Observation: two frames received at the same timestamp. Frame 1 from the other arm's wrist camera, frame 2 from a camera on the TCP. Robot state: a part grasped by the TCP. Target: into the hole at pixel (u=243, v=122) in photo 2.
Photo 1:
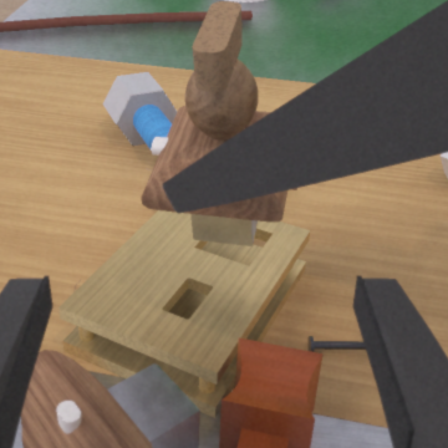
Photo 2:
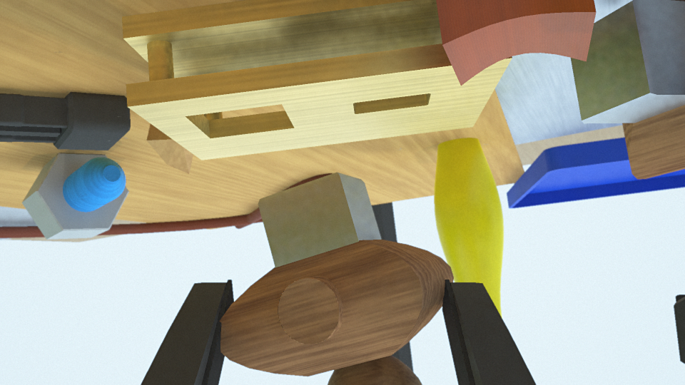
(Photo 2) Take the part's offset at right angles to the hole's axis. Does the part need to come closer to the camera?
No.
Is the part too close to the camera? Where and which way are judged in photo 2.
Yes.
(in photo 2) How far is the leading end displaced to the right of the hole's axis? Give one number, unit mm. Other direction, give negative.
+14
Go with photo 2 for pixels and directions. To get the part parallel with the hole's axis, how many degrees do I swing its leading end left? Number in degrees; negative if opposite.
-10
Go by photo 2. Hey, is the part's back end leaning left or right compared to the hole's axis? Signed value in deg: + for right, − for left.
+10
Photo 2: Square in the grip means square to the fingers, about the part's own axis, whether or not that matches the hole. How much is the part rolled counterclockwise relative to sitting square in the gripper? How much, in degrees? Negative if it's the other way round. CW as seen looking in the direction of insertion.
+19
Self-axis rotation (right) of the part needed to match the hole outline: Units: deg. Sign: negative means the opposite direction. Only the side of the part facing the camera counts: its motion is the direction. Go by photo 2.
+15
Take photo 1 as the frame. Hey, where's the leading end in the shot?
[228, 223]
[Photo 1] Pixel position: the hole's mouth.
[234, 240]
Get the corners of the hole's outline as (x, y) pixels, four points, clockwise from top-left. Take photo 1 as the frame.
[220, 217], [273, 233], [249, 266], [194, 247]
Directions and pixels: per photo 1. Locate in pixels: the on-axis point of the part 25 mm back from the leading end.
[225, 162]
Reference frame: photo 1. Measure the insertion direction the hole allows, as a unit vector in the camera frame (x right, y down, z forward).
[-0.02, 0.85, 0.53]
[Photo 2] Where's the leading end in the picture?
[312, 188]
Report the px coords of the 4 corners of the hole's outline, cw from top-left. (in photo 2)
[185, 116], [281, 104], [294, 128], [210, 138]
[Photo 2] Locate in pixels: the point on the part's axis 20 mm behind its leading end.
[338, 278]
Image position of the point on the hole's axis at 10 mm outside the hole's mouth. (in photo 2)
[247, 165]
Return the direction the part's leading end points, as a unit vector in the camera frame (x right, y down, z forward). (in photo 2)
[-0.28, -0.95, 0.15]
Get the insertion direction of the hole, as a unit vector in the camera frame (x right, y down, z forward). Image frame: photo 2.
[-0.11, -0.98, 0.16]
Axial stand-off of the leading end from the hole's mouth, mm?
18 mm
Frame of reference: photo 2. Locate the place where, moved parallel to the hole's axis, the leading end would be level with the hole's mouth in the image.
[304, 110]
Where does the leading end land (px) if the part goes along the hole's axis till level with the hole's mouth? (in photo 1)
[225, 266]
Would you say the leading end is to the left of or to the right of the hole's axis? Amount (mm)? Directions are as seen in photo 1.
2 mm left
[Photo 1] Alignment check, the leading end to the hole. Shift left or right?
Right
